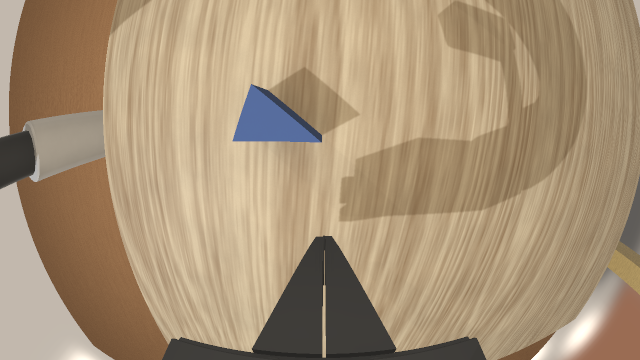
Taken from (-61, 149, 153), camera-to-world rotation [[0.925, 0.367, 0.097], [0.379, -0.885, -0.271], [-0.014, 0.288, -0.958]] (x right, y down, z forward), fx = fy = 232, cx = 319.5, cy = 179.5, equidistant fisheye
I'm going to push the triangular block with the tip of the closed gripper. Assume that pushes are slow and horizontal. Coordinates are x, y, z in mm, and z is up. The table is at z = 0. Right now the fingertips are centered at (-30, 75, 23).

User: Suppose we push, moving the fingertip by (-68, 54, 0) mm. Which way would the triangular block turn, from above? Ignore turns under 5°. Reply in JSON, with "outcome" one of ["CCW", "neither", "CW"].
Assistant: {"outcome": "CW"}

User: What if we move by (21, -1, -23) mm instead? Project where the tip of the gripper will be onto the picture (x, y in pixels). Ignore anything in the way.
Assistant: (348, 234)

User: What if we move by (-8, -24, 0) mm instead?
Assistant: (300, 264)

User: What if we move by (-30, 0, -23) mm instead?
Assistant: (286, 210)

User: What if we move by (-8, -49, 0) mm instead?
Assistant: (289, 287)

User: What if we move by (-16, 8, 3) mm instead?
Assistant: (304, 224)
